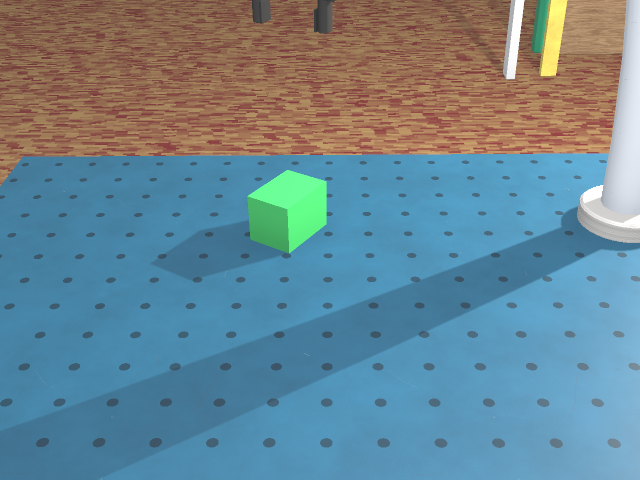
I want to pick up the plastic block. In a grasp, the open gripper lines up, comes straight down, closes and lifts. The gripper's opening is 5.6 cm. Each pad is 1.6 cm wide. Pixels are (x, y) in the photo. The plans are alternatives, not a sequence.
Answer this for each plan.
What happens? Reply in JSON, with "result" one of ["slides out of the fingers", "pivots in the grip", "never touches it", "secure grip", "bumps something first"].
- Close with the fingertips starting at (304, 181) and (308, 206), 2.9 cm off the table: {"result": "bumps something first"}
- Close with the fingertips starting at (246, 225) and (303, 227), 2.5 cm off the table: {"result": "slides out of the fingers"}
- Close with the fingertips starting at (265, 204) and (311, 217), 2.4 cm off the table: {"result": "secure grip"}
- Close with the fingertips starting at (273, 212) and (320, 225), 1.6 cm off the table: {"result": "bumps something first"}
